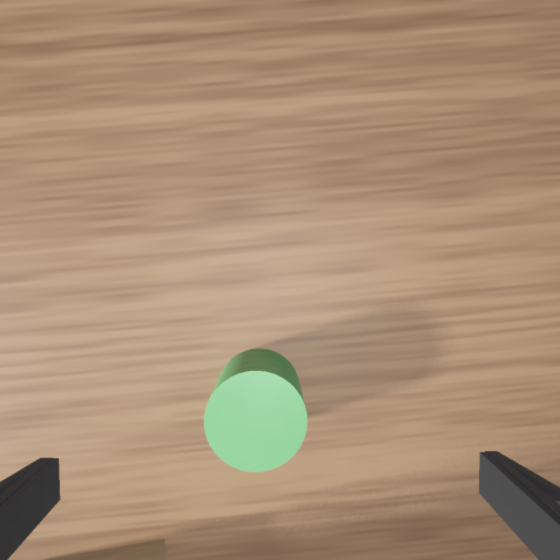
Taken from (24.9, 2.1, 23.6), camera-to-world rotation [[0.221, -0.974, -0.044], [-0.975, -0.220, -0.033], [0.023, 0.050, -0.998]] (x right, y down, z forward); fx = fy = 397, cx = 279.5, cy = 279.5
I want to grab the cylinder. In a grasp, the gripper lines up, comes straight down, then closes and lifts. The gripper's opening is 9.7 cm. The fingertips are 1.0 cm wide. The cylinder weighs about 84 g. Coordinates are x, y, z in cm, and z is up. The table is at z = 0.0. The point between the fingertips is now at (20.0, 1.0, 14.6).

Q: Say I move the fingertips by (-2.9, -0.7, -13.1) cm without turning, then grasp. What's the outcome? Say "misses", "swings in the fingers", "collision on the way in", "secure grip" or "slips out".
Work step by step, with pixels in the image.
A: Open fingertips: (185, 401) and (356, 400)
Their height above the table: 1.5 cm
Way in: clear.
The fingers overlap it by 3.3 cm from their tips.
Width at the pads: 4.9 cm
Once gripped, the pads press on it head-on.
Weight: about 84 g
Center of mass: (257, 403), 0.2 cm horizontally from the middle of where it's gripped
The pads can hold that.
Answer: secure grip
